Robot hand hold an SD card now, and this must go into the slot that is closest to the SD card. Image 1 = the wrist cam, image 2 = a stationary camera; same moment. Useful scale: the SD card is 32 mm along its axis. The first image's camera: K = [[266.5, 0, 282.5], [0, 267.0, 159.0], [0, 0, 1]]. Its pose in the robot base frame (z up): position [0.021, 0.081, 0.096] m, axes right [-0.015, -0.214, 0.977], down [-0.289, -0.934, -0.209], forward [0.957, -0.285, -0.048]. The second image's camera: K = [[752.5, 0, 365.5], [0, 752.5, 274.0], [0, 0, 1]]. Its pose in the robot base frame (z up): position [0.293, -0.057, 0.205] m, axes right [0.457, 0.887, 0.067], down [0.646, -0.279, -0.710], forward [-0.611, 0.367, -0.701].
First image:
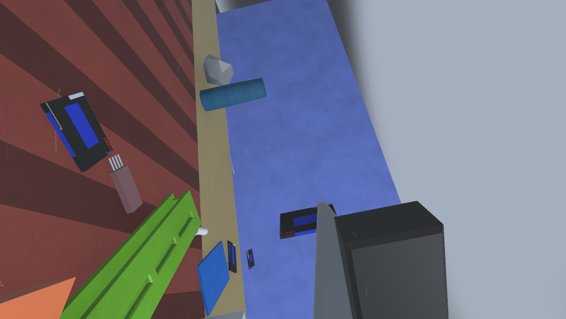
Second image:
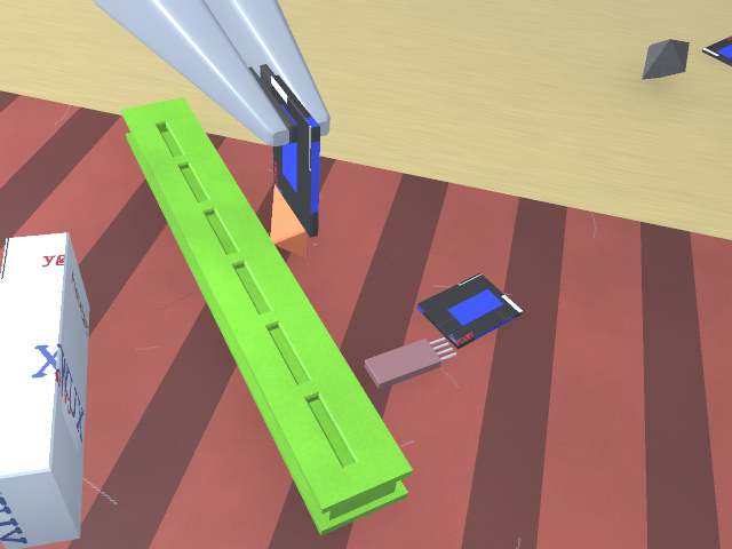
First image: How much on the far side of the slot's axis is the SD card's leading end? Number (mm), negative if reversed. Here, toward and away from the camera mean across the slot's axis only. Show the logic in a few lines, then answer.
The first image: leading end at [280, 225], slot at [166, 254]
The second image: leading end at [295, 209], slot at [288, 351]
Let g be the gap along the axis, d the offset away from the first image's camera, and s the offset downward in the first image
s ≈ -2.9 mm
In the first image it looks 59.1 mm out along the axis: 0.88 g + 0.48 d = 59.1
In the second image it looks 36.6 mm out along the axis: 0.63 g - 0.76 d + 0.11 s = 36.6
Solving: g = 64.5 mm, d = 4.9 mm
So: 4.9

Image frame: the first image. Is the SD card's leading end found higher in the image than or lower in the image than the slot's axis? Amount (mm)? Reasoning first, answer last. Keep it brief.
Leading end at [280, 225], slot at [166, 254]
Gap along the axis ≈ 64.5 mm
Pushed straight in, it lands at [170, 247]
Its miss has a component of 5.4 px up in the image
Scale that way ≈ 1.84 px/mm
Offset = 5.4 / 1.84 = 2.9 mm
So: higher, 2.9 mm
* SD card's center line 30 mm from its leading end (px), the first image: [332, 215]
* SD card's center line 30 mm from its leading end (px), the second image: [294, 107]
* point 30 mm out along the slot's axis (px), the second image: [287, 286]
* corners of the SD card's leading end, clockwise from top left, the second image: [273, 183], [281, 182], [318, 236], [310, 238]
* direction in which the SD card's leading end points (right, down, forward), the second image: [-0.06, 0.72, 0.69]
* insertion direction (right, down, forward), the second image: [-0.07, 0.71, 0.70]
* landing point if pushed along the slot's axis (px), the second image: [295, 365]
